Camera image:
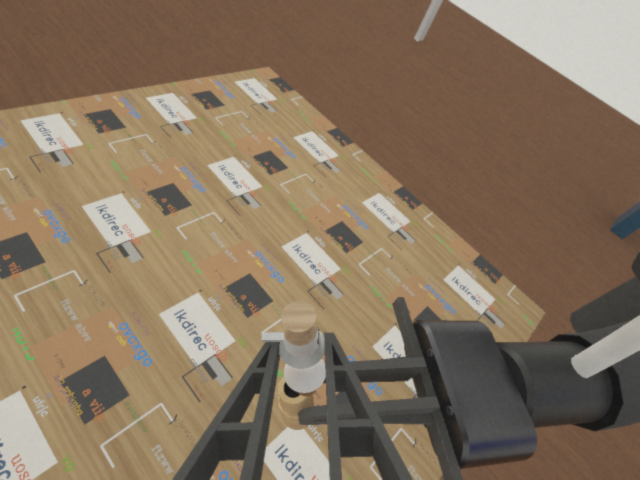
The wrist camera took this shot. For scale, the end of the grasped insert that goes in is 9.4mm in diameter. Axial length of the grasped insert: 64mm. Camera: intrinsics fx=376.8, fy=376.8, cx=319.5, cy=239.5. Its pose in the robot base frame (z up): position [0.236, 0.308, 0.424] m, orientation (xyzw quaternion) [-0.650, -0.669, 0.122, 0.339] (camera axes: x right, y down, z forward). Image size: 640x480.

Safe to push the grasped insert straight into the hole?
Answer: Not yet. Shift the grasped insert 6.4 mm to the left and 10.1 mm away from the viewer. Then guide it straight in.
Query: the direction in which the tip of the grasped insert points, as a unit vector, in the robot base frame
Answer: [0.06, 0.31, -0.95]
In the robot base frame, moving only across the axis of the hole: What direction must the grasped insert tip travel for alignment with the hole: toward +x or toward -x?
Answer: -x
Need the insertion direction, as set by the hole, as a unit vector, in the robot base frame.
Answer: [0.06, 0.31, -0.95]
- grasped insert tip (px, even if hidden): [306, 386]
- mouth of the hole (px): [293, 387]
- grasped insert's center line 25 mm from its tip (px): [304, 364]
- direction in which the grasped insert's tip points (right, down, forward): [0.02, 0.66, 0.75]
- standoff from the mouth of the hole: 25.1 mm
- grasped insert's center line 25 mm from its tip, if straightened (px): [304, 364]
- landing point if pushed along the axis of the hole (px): [308, 404]
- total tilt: 0°
